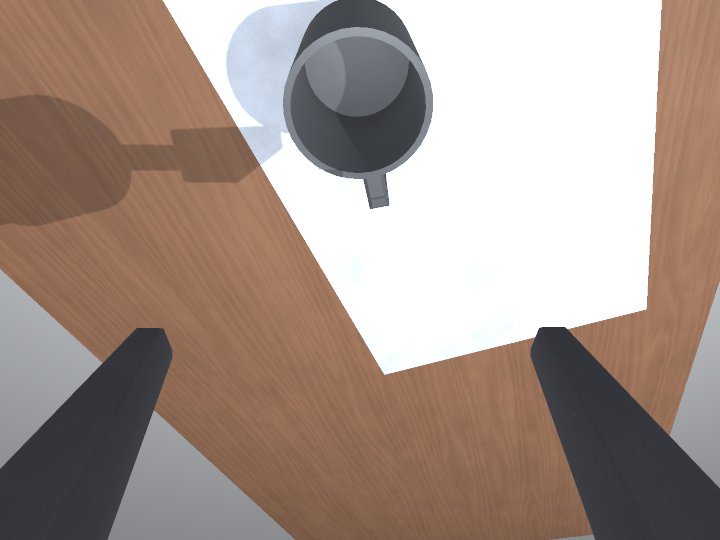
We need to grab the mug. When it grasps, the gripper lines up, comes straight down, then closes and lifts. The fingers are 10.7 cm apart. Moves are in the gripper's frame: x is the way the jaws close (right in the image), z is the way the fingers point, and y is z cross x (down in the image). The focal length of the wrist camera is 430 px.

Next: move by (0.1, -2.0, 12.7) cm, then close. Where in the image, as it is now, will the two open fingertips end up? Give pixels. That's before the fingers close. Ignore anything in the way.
(244, 113) and (463, 114)

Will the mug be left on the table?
No

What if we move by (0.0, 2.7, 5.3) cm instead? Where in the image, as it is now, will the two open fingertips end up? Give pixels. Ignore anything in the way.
(226, 286) and (477, 285)

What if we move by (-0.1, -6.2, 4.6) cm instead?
(158, 65) and (538, 68)

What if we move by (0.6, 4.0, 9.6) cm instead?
(261, 250) and (466, 250)

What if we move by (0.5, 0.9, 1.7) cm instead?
(208, 318) and (526, 318)
